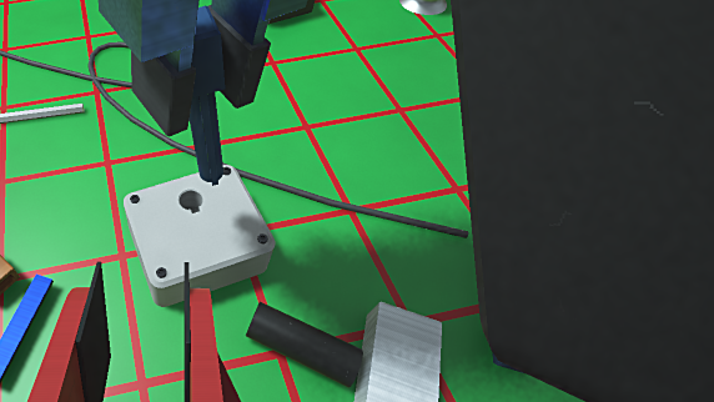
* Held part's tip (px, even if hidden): [211, 173]
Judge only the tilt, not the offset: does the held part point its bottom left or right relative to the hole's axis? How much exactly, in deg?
Right, 7°
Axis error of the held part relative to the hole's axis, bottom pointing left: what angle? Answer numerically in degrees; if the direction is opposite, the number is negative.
-7
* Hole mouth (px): [191, 199]
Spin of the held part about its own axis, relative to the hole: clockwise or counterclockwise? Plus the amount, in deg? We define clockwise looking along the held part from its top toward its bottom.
Clockwise, 7°
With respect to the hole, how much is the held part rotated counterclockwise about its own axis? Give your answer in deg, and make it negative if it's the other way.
-7
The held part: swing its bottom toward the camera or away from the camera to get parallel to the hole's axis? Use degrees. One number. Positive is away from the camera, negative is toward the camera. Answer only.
-1
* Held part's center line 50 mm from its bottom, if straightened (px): [219, 71]
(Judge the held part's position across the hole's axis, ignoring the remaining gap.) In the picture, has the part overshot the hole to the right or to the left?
It has overshot to the right.
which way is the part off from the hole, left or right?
right
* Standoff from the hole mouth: 3.09 cm
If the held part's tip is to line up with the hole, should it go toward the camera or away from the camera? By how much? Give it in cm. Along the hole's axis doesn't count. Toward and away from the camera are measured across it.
Away, 0.76 cm
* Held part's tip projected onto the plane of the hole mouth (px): [208, 214]
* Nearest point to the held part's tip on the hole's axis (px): [191, 157]
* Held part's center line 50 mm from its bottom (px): [196, 74]
